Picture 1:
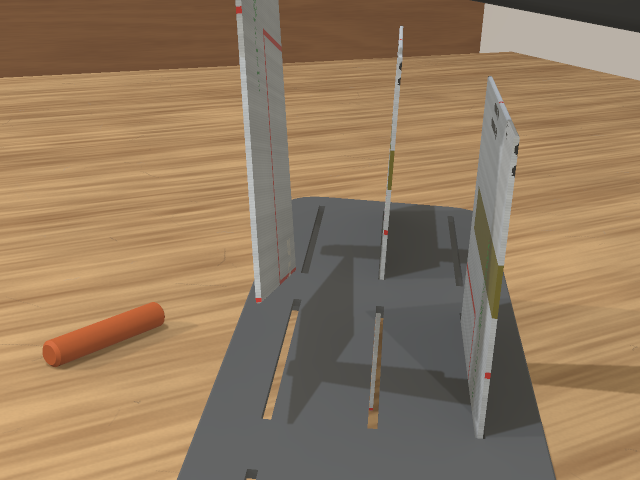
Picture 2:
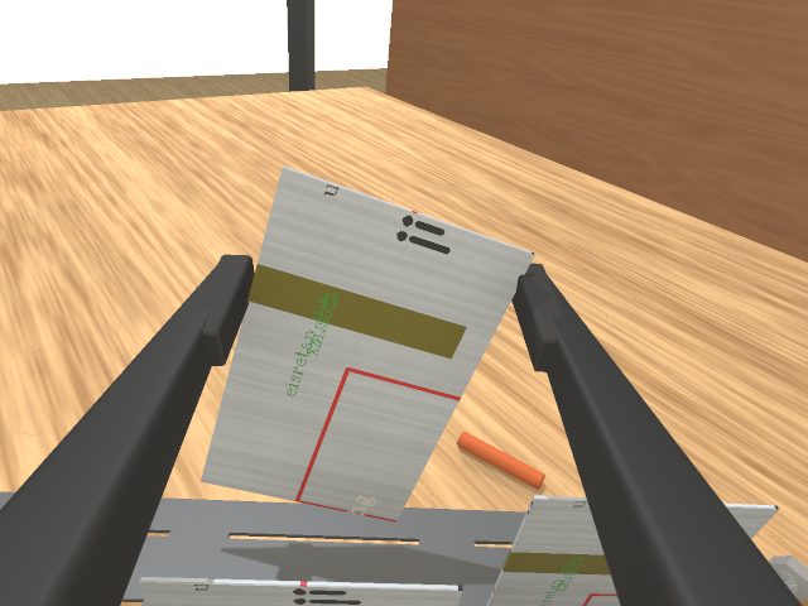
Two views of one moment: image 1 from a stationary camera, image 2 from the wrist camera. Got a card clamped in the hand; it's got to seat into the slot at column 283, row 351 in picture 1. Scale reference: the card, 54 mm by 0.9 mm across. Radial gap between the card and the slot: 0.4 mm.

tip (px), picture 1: x=278, y=284
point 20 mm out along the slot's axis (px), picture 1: x=289, y=254
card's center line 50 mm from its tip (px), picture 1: x=260, y=8
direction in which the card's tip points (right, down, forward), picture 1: [0.06, 1.00, 0.06]
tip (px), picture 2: x=302, y=502
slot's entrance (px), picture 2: x=325, y=538
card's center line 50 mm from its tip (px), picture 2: x=359, y=355
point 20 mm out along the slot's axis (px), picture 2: x=326, y=498
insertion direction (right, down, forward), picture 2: [-0.11, 0.82, 0.56]
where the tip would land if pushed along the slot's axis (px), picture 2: x=303, y=534
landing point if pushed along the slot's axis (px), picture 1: x=274, y=365

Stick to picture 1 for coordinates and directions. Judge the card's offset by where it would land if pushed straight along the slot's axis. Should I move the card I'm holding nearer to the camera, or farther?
I should move it farther.

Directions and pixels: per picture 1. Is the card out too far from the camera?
No

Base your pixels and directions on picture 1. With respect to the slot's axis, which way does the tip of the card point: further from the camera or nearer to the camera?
nearer

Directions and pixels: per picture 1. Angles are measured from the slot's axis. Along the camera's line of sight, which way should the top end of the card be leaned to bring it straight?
Toward the camera

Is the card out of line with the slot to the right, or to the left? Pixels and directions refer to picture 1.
left

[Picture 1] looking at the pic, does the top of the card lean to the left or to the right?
left

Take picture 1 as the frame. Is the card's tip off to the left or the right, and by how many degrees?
The right, 7°
